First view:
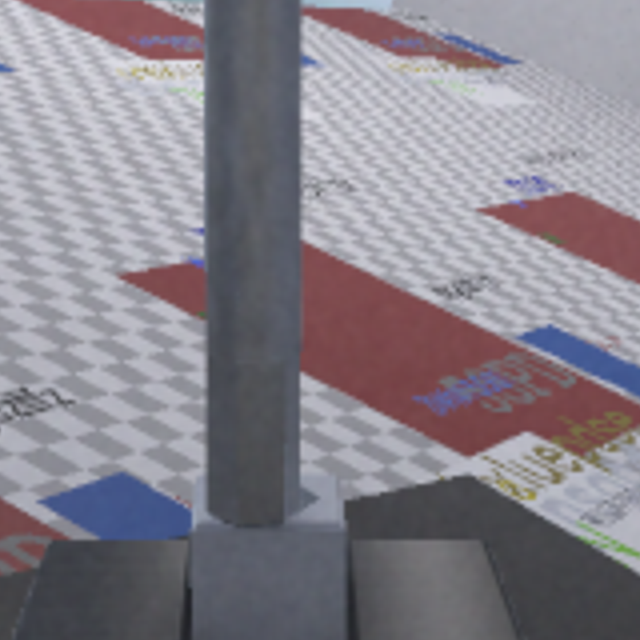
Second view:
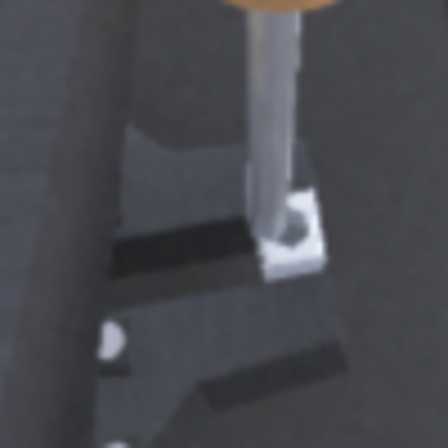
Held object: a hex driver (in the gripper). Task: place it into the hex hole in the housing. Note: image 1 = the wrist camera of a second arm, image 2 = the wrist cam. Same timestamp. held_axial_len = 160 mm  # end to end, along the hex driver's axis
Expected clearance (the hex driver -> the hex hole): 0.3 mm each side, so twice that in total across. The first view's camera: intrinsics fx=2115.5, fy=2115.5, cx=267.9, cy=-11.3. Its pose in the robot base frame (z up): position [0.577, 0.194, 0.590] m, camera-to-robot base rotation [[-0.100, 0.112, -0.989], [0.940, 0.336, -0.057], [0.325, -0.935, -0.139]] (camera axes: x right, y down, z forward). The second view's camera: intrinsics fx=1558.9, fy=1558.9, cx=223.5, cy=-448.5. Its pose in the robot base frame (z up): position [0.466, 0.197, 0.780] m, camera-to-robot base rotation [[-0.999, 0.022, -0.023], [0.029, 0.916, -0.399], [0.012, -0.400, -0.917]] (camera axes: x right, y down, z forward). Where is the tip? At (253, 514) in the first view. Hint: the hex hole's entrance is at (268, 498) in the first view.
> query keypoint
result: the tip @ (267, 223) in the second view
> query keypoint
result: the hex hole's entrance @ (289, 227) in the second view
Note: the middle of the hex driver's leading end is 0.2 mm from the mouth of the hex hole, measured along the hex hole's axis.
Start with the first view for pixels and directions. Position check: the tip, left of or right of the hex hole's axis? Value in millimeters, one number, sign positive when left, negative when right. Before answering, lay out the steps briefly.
Tip at (253, 514), hex hole at (268, 498)
Gap along the axis ≈ 0.2 mm
Pushed straight in, it lands at (253, 517)
Its miss has a component of 15.1 px left
Scale that way ≈ 16.74 px/mm
Offset = 15.1 / 16.74 = 0.9 mm
=> +0.9
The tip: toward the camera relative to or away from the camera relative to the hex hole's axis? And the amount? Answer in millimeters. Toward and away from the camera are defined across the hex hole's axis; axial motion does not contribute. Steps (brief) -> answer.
The first view: tip at (253, 514), hex hole at (268, 498)
The second view: tip at (267, 223), hex hole at (289, 227)
Let g be the gap along the axis, d the offset away from the first view's camera, and s the offset to the right in the first view
s ≈ -0.9 mm
In the first view it looks -0.9 mm out along the axis: 0.93 g + 0.38 d = -0.9
In the second view it looks -3.0 mm across the axis (right is positive): 0.99 d + 0.15 s = -3.0
Solving: g = 0.2 mm, d = -2.9 mm
=> toward, 2.9 mm
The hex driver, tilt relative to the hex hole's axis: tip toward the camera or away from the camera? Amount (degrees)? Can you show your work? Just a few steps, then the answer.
Tip at (253, 514)
20 mm back along its center line: (253, 181)
If it were straight, that would be at (252, 183)
The difference has a component of 2.4 px away from the camera
At about 4.19 px/mm, that's 2.4 / 4.19 = 0.6 mm
Its tail end leans asin(0.6 / 20) = 2° that way, so its tip points toward the camera
=> toward, 2 deg
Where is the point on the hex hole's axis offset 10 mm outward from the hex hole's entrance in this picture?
(268, 338)
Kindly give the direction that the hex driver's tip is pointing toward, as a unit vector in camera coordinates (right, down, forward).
[0.00, 0.99, 0.12]
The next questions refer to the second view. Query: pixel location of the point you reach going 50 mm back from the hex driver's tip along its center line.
(272, 68)
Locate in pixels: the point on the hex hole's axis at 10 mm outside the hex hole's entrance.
(288, 200)
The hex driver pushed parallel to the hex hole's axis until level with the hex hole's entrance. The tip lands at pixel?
(267, 223)
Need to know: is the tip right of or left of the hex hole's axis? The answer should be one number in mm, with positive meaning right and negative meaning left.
-3.0
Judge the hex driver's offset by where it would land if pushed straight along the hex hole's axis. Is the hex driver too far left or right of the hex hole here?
left
